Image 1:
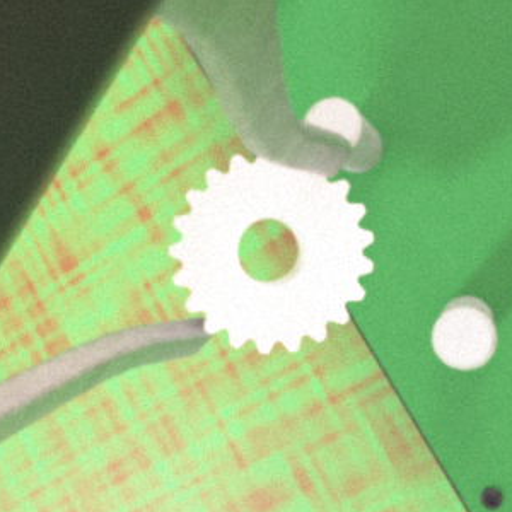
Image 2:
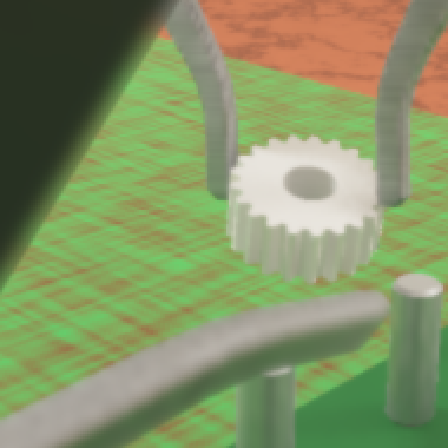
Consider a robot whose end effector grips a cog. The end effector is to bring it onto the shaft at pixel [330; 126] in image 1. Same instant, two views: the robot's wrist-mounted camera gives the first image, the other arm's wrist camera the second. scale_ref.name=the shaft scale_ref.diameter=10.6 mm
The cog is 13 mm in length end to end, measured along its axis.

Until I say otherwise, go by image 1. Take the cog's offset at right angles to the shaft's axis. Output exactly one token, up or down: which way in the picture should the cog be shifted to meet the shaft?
up
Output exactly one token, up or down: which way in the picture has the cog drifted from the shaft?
down
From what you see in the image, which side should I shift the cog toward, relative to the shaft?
The right
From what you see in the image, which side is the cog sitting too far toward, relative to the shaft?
The left
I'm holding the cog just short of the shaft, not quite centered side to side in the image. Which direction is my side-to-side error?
Leftward.
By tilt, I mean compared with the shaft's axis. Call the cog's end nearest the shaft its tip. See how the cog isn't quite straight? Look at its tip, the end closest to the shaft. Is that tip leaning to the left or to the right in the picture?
Left
